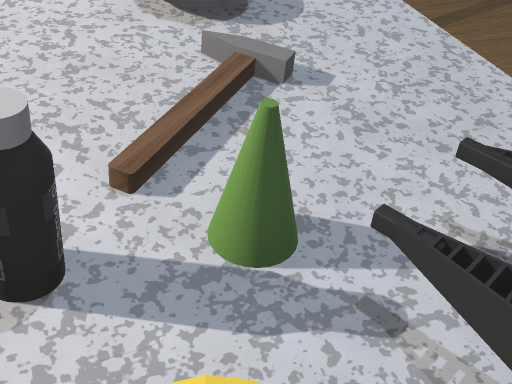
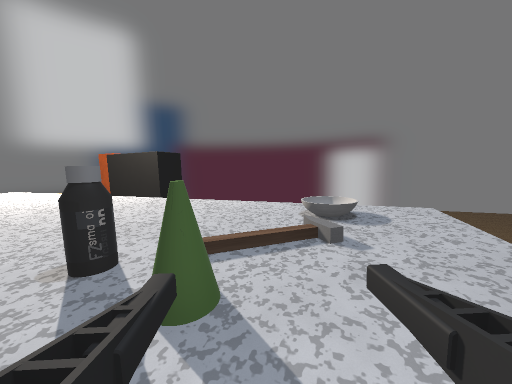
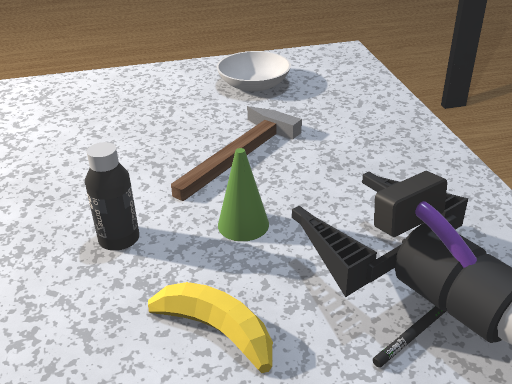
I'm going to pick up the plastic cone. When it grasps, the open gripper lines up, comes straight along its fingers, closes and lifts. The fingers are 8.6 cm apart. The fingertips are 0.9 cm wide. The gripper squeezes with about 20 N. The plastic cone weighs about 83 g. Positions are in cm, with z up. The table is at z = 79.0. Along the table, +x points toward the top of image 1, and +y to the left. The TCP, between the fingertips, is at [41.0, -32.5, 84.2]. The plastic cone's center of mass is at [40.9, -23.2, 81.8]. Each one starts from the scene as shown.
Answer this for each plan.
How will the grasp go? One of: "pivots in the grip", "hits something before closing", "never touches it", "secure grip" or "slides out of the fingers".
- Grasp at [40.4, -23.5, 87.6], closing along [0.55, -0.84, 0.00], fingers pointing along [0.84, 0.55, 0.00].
slides out of the fingers
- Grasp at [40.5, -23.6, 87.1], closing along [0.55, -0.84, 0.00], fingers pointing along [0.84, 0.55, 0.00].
slides out of the fingers
